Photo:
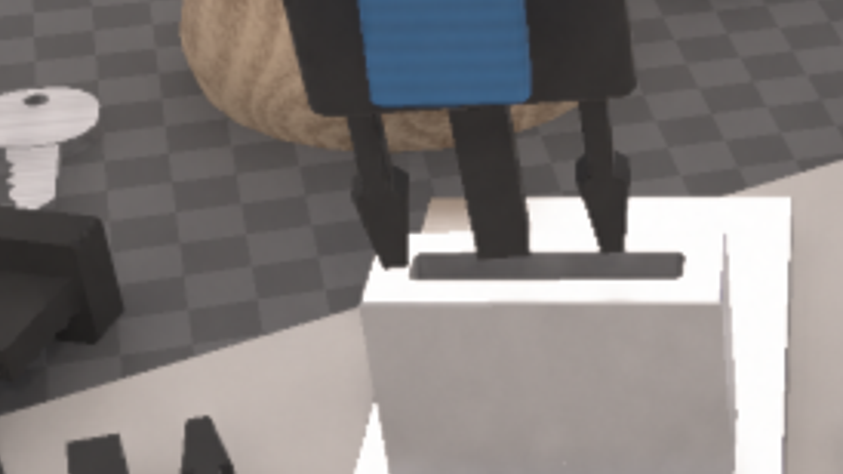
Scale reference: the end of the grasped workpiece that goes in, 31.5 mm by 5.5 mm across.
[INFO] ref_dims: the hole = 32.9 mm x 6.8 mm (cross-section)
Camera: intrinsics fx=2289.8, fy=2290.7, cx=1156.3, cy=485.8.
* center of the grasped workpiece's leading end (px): (504, 246)
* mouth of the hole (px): (548, 265)
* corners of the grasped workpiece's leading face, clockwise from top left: (382, 240), (624, 222), (626, 251), (381, 270)
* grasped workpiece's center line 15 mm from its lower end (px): (486, 147)
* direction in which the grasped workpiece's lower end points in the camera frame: [-0.07, 0.68, 0.73]
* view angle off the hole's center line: 58 degrees
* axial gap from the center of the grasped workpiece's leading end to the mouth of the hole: 4 mm
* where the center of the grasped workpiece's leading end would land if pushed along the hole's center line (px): (508, 276)
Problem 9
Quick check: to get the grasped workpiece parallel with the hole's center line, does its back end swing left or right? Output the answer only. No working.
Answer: right
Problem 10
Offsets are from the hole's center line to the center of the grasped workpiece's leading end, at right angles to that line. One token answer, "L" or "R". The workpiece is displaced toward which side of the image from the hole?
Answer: L
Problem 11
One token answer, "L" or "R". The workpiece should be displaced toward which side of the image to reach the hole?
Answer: R
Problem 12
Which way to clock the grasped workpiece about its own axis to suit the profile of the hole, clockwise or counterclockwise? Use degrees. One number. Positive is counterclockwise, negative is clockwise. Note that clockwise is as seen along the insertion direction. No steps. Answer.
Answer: -6
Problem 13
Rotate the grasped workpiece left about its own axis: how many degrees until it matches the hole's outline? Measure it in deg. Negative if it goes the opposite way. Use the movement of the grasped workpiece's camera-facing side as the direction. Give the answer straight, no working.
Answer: +6
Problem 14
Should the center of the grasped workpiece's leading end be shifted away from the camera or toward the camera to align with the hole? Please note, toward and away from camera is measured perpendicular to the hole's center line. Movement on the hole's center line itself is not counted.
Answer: away
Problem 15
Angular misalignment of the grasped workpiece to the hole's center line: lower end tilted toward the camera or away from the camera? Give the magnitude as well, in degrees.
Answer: away, 9 degrees
